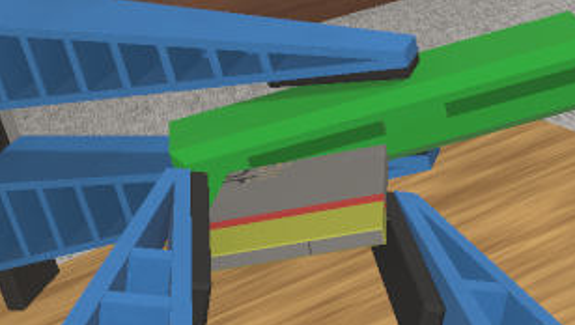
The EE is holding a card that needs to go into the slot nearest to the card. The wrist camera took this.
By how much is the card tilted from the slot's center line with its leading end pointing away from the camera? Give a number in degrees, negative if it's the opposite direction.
+10

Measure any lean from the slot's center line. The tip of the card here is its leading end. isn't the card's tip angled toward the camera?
no

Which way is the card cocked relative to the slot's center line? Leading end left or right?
right

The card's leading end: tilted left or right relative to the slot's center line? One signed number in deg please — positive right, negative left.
+10

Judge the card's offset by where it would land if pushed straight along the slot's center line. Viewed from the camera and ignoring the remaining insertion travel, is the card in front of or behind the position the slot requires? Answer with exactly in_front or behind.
in_front

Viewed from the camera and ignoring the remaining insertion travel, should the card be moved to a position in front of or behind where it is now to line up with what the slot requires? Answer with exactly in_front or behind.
behind

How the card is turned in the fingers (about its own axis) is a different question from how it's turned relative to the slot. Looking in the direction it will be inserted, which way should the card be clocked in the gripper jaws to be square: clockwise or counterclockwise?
Clockwise

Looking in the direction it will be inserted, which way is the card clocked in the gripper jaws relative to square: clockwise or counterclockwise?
Counterclockwise

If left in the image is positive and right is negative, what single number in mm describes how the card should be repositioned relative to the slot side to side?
-2 mm

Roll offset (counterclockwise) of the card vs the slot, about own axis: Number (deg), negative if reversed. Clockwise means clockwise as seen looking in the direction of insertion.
-1

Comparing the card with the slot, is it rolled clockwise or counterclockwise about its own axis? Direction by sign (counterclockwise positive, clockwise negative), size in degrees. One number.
-1

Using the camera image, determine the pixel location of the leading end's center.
x=307, y=164

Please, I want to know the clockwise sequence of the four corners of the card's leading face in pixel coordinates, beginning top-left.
x=228, y=172, x=385, y=143, x=388, y=156, x=231, y=185

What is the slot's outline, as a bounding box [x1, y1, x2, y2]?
[247, 120, 386, 171]

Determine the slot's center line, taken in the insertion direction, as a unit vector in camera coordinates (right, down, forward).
[-0.05, -0.33, 0.94]

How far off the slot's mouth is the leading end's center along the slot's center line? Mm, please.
25 mm

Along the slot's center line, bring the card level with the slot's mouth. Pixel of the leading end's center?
x=287, y=101

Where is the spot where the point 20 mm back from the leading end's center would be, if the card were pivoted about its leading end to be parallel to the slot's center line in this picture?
x=327, y=231
